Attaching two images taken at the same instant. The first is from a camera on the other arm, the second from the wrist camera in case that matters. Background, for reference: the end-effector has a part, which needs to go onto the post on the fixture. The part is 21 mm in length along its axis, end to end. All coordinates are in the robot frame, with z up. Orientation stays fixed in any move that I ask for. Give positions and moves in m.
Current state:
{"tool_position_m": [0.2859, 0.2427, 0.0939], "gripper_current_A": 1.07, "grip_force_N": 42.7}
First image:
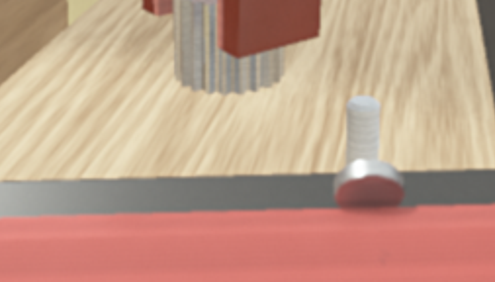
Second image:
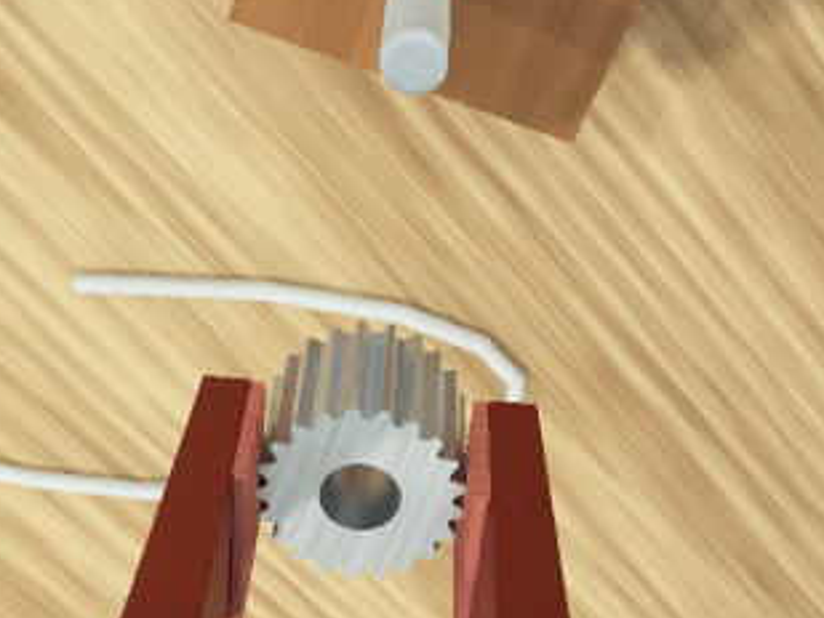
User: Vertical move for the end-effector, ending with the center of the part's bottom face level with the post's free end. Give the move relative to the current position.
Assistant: [0.0000, 0.0000, -0.0169]
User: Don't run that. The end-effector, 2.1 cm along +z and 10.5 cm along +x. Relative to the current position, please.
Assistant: [0.1050, 0.0000, 0.0210]
